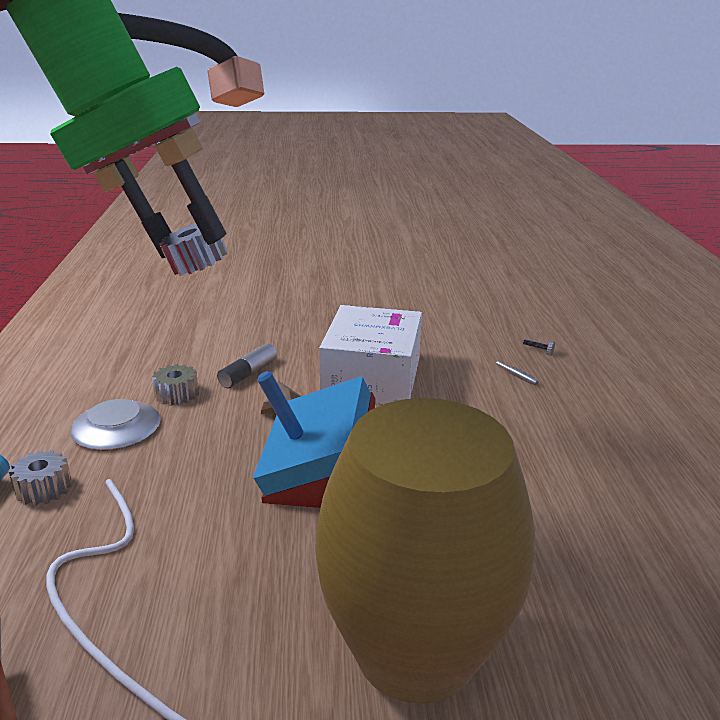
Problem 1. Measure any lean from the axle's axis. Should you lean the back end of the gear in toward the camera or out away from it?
away
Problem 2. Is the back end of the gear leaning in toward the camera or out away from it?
toward
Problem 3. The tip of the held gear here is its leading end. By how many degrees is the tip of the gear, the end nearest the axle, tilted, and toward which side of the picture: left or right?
5° to the left
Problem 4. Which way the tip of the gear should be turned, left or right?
It should be turned to the right.
